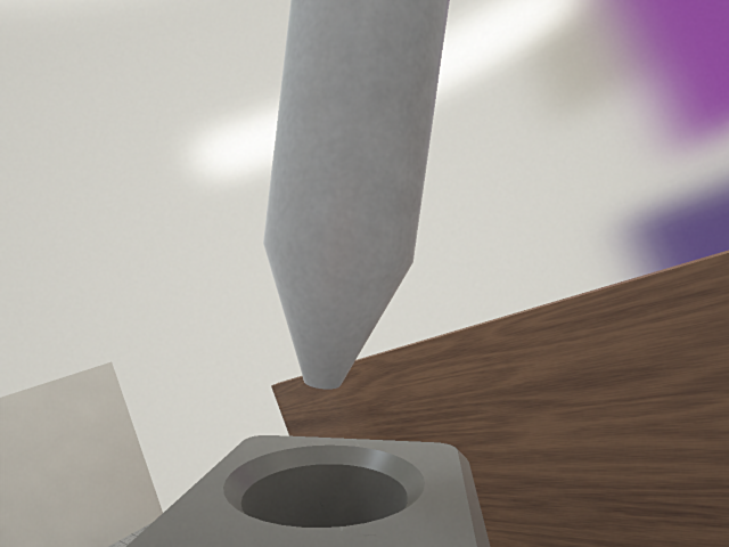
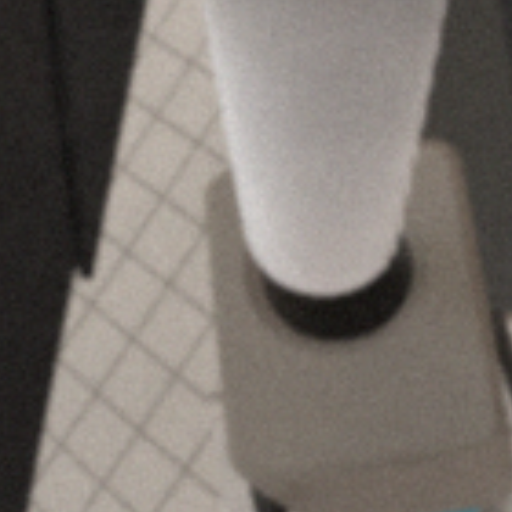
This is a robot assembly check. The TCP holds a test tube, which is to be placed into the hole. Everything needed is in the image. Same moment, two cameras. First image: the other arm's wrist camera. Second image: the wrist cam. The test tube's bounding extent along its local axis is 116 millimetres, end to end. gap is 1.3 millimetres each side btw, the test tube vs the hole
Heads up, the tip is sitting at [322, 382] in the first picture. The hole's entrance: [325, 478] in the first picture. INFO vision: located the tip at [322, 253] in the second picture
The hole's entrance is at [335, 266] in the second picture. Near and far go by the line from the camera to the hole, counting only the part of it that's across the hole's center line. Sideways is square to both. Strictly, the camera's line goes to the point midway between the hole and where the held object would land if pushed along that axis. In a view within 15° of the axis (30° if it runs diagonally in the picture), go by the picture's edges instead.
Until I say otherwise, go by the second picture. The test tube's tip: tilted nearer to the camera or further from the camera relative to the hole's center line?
Further
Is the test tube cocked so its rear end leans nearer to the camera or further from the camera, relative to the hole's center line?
Nearer
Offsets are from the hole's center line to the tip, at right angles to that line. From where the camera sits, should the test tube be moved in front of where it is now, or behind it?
behind
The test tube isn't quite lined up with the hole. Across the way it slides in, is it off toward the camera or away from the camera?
toward
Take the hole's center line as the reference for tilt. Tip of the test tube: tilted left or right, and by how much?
Left by 6°
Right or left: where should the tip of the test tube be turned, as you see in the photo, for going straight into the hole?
right
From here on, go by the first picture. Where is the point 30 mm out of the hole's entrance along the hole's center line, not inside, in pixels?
[328, 231]
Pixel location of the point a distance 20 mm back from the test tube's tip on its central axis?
[343, 213]
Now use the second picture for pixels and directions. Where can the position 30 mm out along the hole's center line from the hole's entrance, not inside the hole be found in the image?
[299, 190]
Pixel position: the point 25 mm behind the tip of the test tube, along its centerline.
[322, 197]
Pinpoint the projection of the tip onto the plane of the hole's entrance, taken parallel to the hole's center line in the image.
[335, 279]
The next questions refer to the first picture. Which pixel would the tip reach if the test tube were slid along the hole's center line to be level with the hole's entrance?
[321, 484]
